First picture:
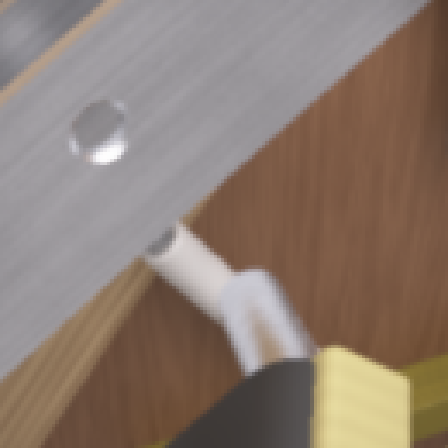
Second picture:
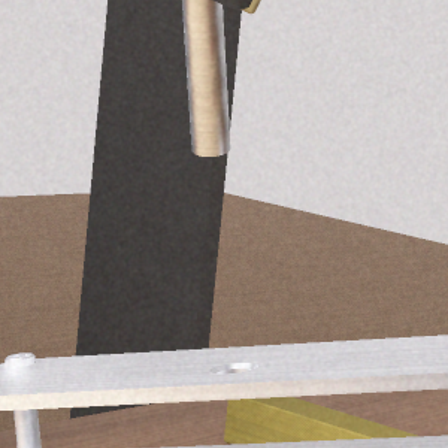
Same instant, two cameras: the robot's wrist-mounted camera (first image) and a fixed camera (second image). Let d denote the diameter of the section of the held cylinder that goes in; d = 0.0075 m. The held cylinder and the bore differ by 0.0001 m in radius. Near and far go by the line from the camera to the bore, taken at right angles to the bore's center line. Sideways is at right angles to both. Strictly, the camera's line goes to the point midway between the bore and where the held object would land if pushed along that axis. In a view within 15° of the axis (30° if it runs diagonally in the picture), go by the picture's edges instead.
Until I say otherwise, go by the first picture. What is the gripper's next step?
Swing the held cylinder's back end 7.6° to the right and 19.7° away from the viewer, pivoting on its leading end. Then push it straight in.

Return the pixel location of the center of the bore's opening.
[101, 131]

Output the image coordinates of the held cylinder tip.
[251, 302]

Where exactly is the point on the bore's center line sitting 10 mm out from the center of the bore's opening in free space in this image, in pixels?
[130, 164]

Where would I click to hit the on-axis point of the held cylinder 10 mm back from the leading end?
[271, 343]

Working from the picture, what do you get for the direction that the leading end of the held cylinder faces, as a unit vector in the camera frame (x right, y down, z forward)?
[-0.28, -0.34, 0.90]

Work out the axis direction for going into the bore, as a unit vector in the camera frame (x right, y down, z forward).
[-0.55, -0.48, 0.69]

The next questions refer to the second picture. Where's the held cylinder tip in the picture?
[211, 148]

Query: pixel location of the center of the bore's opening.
[233, 368]

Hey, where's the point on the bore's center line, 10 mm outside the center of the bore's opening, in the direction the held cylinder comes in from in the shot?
[228, 317]

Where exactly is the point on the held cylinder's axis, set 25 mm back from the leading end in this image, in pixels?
[203, 26]

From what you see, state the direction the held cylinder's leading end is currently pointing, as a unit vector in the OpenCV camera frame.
[0.04, 0.92, 0.39]

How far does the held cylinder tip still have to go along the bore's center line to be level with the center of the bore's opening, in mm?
42.8 mm

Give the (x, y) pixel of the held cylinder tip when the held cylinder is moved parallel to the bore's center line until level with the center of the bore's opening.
[233, 368]

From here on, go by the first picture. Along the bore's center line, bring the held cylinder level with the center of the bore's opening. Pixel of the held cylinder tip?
[102, 131]

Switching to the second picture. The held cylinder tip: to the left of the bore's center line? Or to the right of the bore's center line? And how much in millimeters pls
0.0 mm

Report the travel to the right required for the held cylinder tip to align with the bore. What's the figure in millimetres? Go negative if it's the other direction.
0.0
